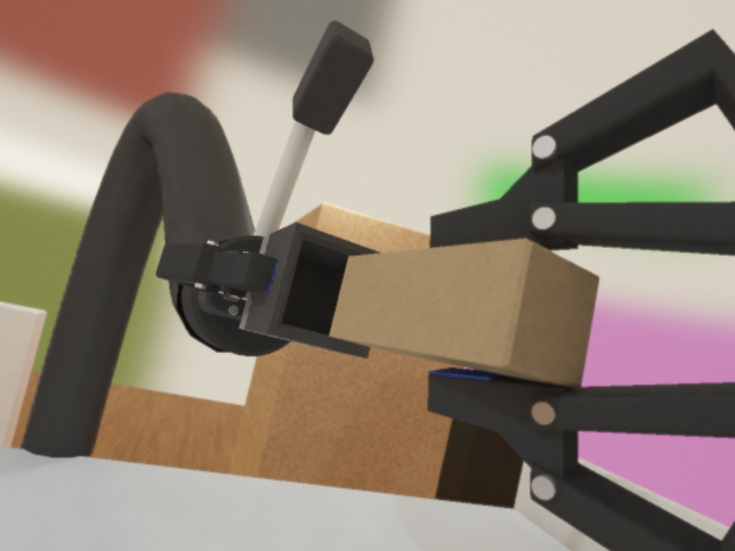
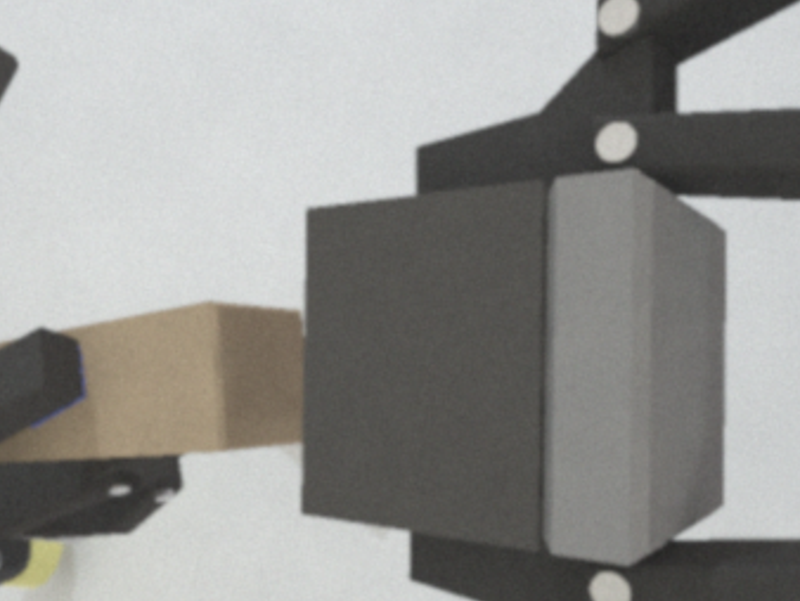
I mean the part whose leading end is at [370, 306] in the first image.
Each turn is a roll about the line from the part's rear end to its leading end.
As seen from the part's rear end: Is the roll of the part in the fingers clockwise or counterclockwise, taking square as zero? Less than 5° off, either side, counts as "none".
Clockwise
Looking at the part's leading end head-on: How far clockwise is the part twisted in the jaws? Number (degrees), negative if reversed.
-13
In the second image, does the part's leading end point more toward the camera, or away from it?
Toward
